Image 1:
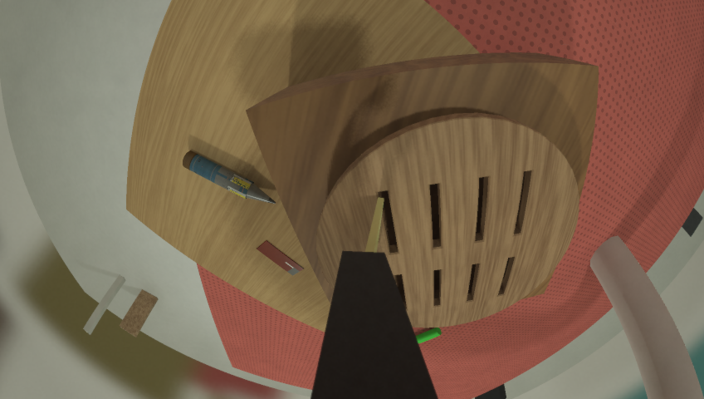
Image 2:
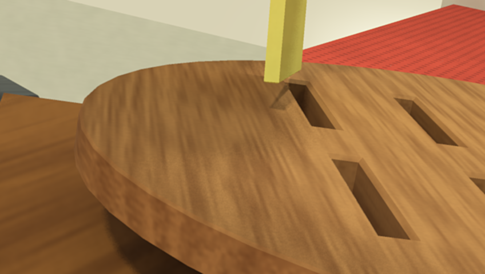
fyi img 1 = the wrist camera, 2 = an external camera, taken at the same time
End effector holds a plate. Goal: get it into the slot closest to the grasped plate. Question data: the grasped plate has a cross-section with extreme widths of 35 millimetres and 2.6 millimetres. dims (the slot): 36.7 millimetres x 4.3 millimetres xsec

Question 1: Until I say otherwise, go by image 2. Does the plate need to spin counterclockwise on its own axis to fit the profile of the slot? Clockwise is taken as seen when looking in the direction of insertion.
Yes
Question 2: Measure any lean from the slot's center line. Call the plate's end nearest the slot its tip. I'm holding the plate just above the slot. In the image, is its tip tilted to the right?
Yes
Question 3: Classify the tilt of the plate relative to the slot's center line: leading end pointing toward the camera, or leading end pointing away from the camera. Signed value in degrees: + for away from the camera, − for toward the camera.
-6
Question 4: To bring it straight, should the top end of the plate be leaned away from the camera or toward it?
Lean it 6 degrees toward the camera.
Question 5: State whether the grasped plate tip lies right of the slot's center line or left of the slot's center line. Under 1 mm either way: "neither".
Left
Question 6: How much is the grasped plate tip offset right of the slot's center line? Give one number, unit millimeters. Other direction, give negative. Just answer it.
-5.6
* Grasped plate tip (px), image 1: (376,232)
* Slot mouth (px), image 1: (389,225)
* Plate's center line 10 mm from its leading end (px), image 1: (374,245)
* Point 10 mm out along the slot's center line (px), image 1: (389,240)
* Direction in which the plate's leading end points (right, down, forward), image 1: [0.19, -0.45, 0.87]
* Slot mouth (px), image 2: (310,101)
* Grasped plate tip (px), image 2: (283,75)
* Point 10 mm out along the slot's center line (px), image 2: (319,48)
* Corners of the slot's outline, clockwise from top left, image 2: (285,78), (306,81), (339,129), (314,125)
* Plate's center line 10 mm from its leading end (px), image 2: (288,21)
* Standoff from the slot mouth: 4.0 mm
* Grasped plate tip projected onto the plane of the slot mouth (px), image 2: (280,97)
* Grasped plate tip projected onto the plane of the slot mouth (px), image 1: (376,226)
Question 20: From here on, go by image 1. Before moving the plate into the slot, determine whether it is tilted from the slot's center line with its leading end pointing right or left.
Right
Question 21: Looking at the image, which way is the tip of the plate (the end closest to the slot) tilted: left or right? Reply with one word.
right
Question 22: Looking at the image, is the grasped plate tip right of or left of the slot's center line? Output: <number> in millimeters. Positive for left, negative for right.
5.6
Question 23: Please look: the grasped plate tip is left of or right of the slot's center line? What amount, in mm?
Left, 5.6 mm
